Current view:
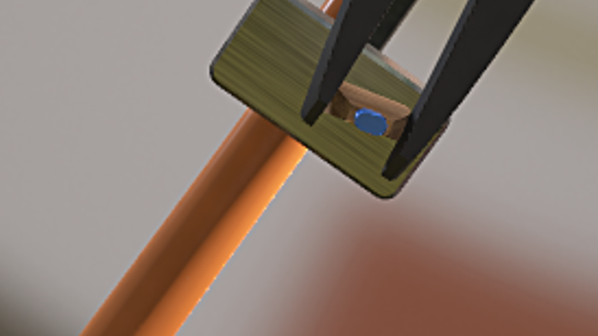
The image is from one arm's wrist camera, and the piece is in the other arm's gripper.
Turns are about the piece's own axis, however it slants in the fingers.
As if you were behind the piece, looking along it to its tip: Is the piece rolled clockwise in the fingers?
yes
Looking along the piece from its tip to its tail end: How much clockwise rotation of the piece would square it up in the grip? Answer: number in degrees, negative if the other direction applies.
13
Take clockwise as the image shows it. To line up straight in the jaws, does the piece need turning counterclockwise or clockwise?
clockwise
